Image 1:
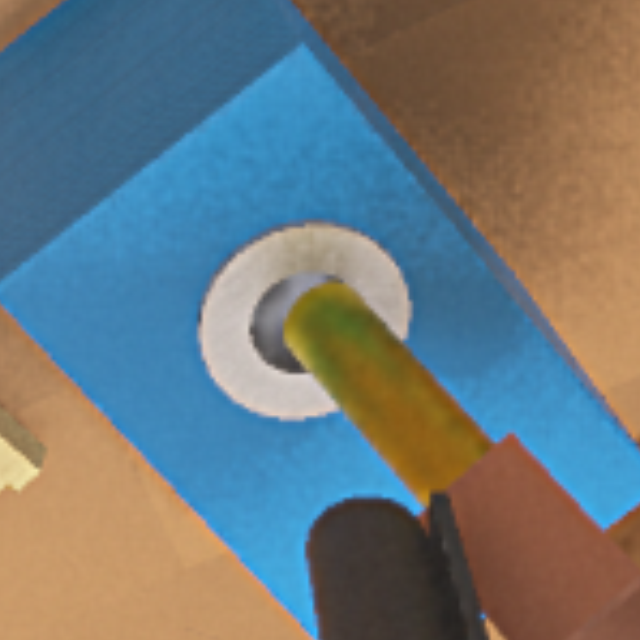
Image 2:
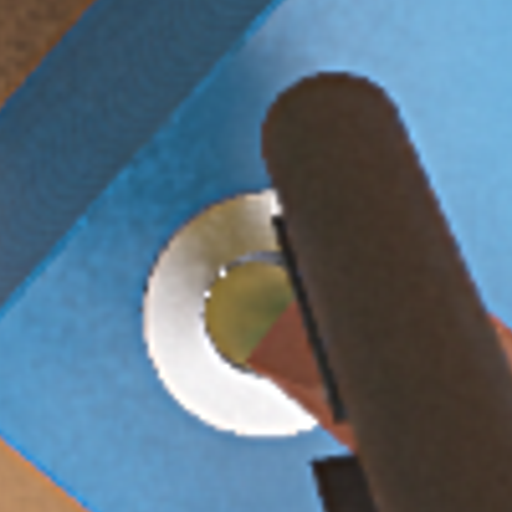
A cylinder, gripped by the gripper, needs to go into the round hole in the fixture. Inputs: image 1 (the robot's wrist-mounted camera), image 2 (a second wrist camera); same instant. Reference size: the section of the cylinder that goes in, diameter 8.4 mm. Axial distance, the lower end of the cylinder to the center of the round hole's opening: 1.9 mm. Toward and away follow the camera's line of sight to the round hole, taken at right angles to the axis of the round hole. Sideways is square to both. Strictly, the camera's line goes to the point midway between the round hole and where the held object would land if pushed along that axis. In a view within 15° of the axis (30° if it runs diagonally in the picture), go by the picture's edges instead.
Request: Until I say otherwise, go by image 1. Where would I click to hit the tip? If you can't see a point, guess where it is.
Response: x=321, y=318
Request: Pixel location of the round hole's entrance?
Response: x=305, y=323
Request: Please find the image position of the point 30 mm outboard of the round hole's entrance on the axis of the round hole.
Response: x=390, y=484
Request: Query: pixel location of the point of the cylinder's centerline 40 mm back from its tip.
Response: x=538, y=565
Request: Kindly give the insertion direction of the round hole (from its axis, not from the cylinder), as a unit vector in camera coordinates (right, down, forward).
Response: [-0.16, -0.34, 0.92]
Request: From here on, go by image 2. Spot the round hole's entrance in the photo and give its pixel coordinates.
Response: x=269, y=314
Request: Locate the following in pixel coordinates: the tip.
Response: x=254, y=313
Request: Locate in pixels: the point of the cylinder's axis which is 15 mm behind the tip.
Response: x=298, y=329
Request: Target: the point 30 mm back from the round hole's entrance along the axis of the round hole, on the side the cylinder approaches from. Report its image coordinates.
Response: x=345, y=443
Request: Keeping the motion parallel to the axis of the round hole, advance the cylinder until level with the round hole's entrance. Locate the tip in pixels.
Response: x=250, y=306
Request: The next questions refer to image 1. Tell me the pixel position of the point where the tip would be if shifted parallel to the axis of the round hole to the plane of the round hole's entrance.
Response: x=316, y=309
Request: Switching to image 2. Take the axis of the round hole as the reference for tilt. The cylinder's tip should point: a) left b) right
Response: b
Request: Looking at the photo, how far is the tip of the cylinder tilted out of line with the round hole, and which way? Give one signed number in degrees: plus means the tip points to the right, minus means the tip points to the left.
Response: -9°
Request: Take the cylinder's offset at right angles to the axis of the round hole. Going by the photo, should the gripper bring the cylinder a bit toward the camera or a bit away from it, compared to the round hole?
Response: A bit away from the camera, 1.4 mm.
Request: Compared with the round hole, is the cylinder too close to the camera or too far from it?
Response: Too close
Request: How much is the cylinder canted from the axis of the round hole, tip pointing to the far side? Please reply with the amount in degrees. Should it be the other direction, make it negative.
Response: 10
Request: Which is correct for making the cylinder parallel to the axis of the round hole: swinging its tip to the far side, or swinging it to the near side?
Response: near side
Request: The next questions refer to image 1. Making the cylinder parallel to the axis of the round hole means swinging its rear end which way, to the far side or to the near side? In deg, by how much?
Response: near side, 10 degrees
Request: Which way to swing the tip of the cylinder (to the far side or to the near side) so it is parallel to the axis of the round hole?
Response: far side
